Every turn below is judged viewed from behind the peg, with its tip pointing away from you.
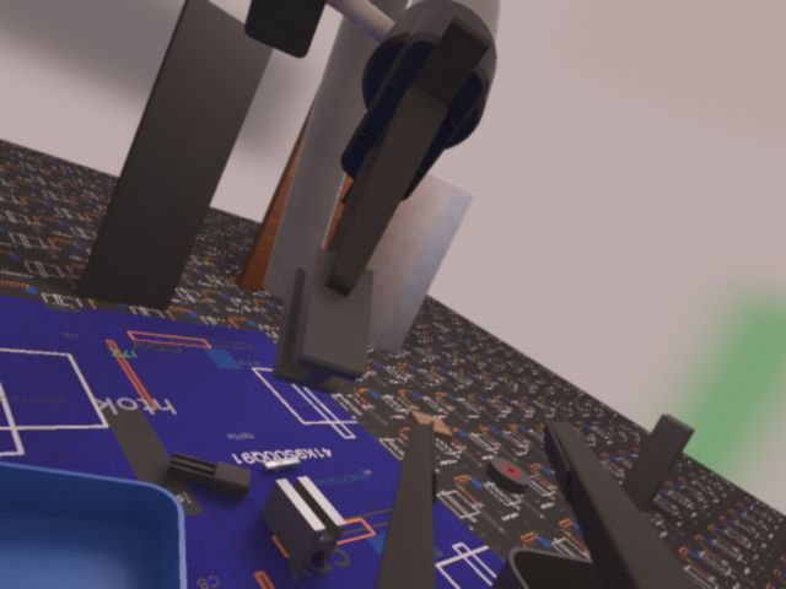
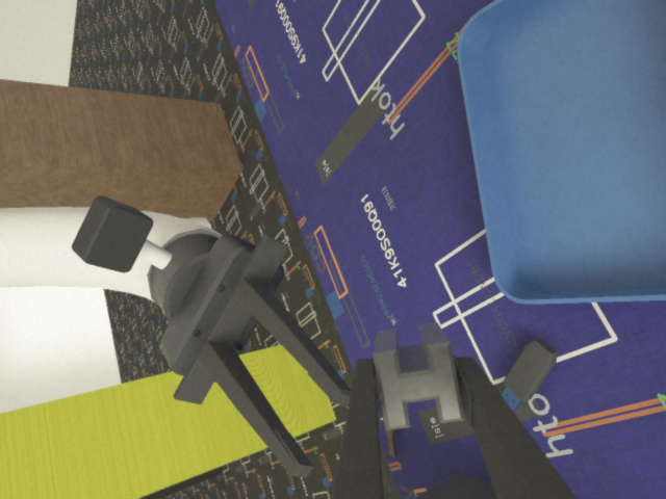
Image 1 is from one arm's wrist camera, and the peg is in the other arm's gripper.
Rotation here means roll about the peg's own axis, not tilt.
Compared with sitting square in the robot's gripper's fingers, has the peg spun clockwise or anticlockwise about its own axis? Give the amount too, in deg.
8.4° anticlockwise
